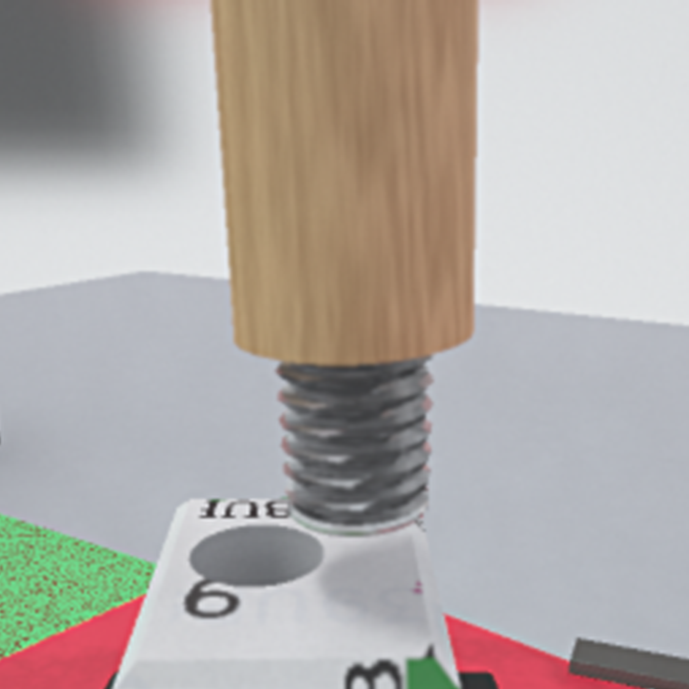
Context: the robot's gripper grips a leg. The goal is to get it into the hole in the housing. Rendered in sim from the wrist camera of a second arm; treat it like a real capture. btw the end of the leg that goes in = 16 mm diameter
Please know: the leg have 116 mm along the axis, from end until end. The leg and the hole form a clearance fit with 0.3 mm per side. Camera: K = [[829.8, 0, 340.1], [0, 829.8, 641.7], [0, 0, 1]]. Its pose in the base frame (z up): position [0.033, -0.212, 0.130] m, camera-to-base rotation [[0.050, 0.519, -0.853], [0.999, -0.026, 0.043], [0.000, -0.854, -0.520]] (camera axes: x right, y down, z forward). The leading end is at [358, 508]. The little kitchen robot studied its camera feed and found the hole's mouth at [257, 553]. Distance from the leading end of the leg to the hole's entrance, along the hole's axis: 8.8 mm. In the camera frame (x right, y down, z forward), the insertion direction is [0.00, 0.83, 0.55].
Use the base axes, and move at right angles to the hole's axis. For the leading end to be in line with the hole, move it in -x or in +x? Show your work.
Move right ≈ -11.8 mm, along [0.00, 1.00, 0.00]
Move away from the camera ≈ 6.7 mm, along [-1.00, 0.00, 0.04]
x: -11.8 × 0.0 + 6.7 × -1.0 = -6.7 mm
Final answer: -x
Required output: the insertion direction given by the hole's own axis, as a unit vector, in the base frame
[-0.04, 0.00, -1.00]
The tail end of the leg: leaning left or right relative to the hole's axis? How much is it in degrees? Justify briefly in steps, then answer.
Leading end at [358, 508]
30 mm back along its center line: [349, 200]
If it were straight, that would be at [360, 200]
The difference has a component of 11.2 px left
At about 11.07 px/mm, that's 11.2 / 11.07 = 1.0 mm
Its tail end leans asin(1.0 / 30) = 2° that way, so its leading end points right
Final answer: 2° left
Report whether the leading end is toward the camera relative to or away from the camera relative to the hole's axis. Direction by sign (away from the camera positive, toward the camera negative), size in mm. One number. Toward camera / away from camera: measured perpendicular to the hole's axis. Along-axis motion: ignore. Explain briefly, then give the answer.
Leading end at [358, 508], hole at [257, 553]
Gap along the axis ≈ 8.8 mm
Pushed straight in, it lands at [357, 578]
Its miss has a component of 26.8 px toward the camera
Scale that way ≈ 3.99 px/mm
Offset = 26.8 / 3.99 = 6.7 mm
Final answer: -6.7
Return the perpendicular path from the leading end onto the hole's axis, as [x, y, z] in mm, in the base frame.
[-6.7, -11.8, 0.2]
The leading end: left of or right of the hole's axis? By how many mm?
11.8 mm right
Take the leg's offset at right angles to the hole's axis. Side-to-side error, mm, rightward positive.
11.8 mm
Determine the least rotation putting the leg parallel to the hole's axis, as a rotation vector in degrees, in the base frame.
[-2, 0, 0]
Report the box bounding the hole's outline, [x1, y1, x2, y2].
[189, 524, 324, 587]
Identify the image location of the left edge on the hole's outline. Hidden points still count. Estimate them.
[189, 555]
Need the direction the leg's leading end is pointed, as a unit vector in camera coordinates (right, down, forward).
[0.04, 0.84, 0.55]
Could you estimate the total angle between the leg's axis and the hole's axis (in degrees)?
2
